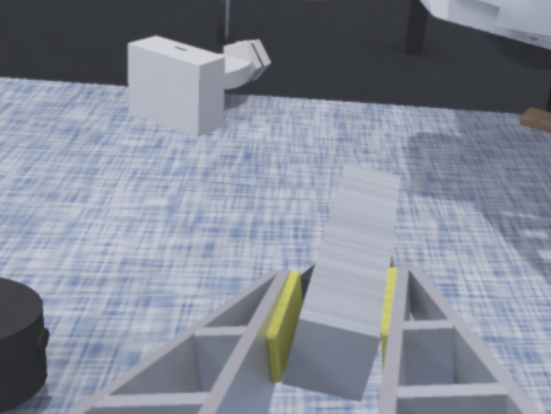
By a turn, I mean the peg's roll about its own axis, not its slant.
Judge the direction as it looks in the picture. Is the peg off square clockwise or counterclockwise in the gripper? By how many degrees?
Clockwise, 18°
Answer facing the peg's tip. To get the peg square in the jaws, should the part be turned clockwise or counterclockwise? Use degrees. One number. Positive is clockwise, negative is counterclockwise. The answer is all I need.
18
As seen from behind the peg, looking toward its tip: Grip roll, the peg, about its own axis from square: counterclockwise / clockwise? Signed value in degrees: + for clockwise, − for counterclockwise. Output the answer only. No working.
18
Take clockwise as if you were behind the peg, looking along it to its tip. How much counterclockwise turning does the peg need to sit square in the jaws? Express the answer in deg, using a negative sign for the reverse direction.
18
